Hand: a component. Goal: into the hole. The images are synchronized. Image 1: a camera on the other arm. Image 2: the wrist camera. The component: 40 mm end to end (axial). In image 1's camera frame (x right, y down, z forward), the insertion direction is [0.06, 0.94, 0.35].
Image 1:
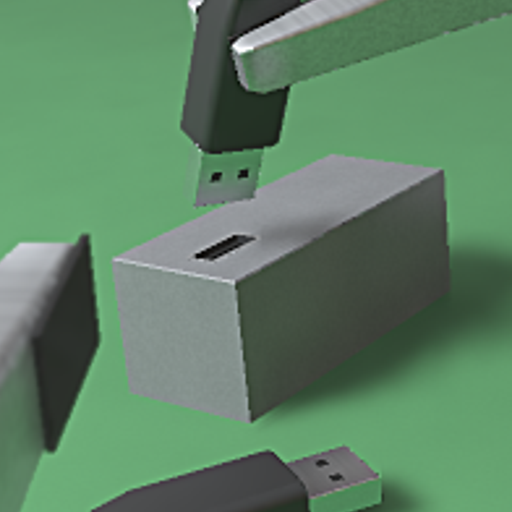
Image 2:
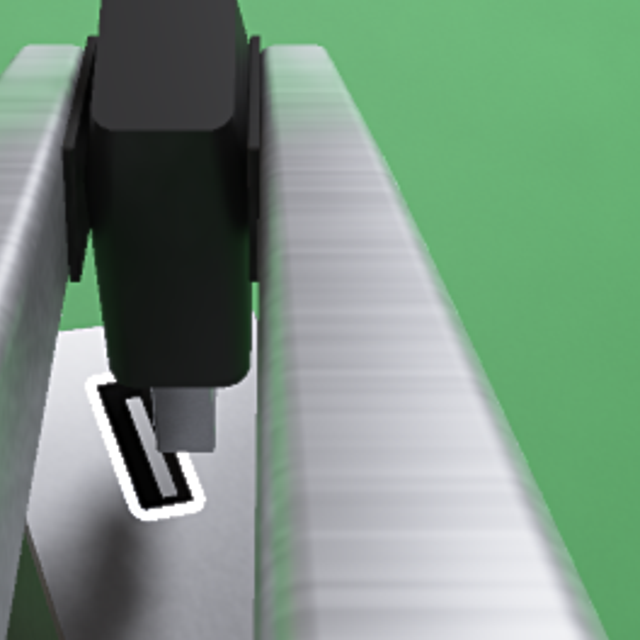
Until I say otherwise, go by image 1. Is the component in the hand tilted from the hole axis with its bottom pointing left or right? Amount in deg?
left, 14°
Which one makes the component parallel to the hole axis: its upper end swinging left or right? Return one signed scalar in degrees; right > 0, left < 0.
-14
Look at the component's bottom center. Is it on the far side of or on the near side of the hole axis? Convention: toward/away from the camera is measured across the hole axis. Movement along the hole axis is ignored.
far side
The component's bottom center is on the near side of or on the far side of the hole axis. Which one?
far side
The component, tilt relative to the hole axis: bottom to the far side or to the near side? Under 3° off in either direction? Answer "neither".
far side
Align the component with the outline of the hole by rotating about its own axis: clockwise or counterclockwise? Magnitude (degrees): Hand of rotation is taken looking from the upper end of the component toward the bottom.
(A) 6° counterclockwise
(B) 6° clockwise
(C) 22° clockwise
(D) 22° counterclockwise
D
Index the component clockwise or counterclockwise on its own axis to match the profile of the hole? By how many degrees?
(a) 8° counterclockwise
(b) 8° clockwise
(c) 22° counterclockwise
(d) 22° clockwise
c
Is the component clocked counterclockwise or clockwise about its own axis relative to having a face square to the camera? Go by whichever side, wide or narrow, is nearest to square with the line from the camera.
counterclockwise
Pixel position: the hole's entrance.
(224, 247)
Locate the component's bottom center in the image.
(218, 197)
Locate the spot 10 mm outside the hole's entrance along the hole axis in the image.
(218, 192)
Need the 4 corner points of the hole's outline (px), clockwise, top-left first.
(190, 257), (236, 234), (257, 238), (212, 261)
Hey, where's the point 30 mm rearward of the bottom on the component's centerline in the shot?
(247, 40)
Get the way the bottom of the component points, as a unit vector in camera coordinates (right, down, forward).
[-0.23, 0.83, 0.51]
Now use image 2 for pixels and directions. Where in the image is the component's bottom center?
(188, 386)
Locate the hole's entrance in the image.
(143, 442)
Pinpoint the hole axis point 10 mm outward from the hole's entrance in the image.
(178, 369)
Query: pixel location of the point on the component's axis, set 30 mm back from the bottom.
(172, 150)
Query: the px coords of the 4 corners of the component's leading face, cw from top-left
(163, 321), (218, 321), (215, 454), (156, 454)
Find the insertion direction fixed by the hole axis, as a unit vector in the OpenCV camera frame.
[-0.32, 0.72, 0.62]
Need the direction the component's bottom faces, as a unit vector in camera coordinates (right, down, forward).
[0.00, 0.67, 0.74]
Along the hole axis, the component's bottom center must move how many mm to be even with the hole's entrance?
8.8 mm
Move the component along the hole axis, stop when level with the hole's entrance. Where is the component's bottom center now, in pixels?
(157, 449)
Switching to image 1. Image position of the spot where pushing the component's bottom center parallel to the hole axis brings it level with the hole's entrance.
(223, 245)
